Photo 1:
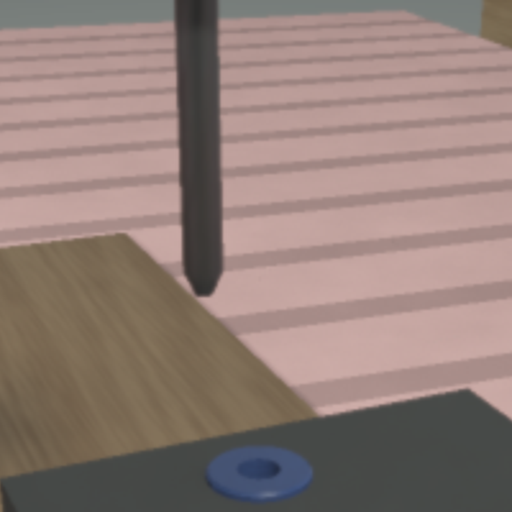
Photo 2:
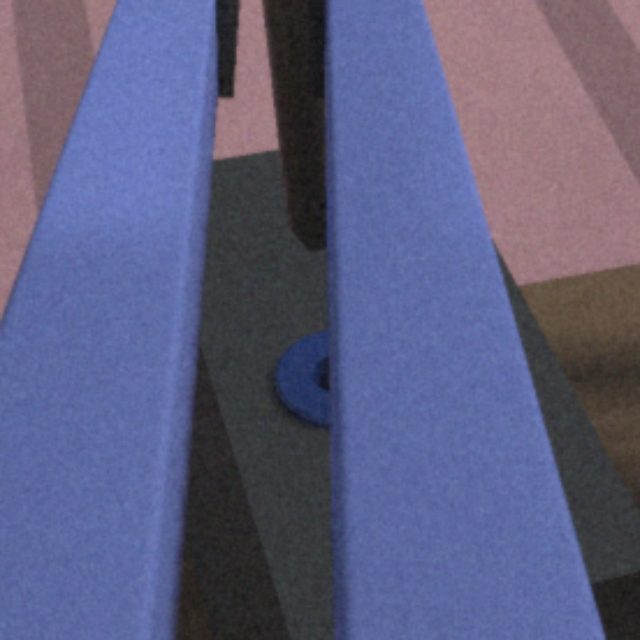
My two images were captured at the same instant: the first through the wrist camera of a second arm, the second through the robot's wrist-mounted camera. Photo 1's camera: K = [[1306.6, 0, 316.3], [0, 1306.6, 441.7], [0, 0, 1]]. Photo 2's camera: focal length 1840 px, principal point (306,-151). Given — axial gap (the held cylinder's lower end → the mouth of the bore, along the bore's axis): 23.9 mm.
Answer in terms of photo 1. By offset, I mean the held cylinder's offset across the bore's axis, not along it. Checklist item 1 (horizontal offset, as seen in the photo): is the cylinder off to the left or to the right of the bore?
Left
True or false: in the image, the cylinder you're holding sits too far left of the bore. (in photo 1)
True
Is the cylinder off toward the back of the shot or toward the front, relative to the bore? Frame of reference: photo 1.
Toward the back
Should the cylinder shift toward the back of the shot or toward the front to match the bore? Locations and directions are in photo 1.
Toward the front
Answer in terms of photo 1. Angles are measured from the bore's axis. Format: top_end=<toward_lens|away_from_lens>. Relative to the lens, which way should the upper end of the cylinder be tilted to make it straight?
top_end=toward_lens
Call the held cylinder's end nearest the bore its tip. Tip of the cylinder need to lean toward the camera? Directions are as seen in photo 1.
No
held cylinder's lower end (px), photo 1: (203,294)
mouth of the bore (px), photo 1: (259,468)
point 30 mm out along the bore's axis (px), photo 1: (257,252)
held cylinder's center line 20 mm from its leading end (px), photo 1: (199,132)
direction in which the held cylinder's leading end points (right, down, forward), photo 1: [-0.01, 0.93, 0.37]
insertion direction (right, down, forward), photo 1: [-0.02, 0.89, 0.45]
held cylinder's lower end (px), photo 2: (316,244)
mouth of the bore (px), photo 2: (339,373)
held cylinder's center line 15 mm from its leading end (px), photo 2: (303,121)
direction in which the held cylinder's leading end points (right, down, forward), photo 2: [0.09, 0.87, 0.48]
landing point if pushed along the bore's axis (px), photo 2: (315,419)
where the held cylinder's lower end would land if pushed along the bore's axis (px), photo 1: (208,463)
